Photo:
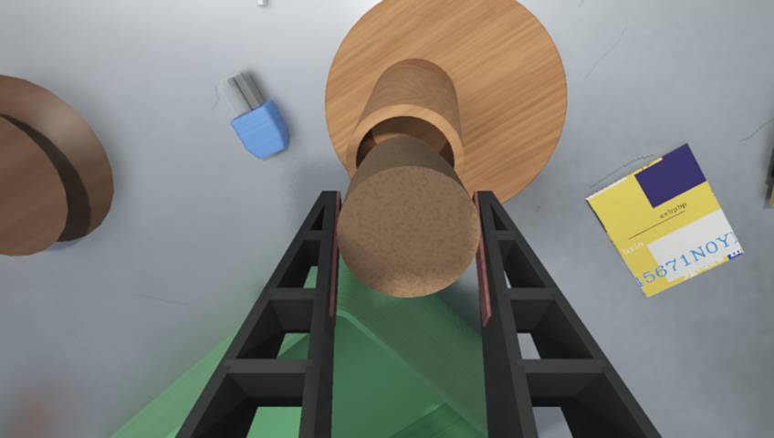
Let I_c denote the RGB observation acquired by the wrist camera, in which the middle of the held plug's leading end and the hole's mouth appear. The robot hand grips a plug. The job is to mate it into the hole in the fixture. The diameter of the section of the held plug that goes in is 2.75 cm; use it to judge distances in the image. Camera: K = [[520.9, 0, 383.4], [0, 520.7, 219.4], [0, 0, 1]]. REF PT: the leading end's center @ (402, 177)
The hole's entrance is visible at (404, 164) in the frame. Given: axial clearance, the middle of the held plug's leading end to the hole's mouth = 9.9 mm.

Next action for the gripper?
Tilt the plug's rear end 5° to the left and 5° away from the viewer, pivoting on its leading end. Then guide it straight in.
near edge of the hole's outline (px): (412, 116)
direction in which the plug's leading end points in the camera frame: [0.00, -0.38, 0.92]
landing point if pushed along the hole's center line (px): (404, 163)
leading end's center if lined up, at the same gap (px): (402, 177)
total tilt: 7°
